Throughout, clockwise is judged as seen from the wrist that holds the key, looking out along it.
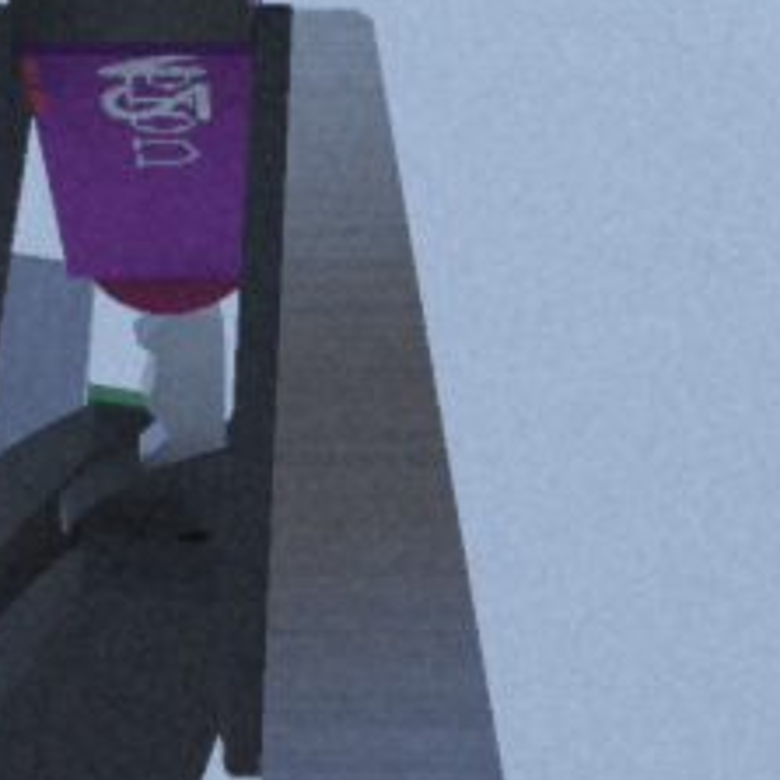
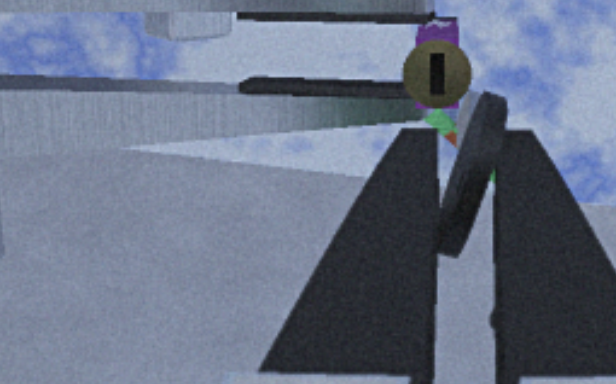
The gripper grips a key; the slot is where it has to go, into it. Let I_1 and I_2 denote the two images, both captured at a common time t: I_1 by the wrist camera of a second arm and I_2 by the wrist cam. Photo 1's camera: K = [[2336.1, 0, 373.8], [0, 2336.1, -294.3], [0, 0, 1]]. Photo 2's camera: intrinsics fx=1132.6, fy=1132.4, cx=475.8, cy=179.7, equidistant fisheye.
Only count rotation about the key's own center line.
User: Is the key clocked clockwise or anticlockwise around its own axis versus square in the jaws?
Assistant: Clockwise
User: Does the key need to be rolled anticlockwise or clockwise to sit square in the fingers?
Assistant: Anticlockwise
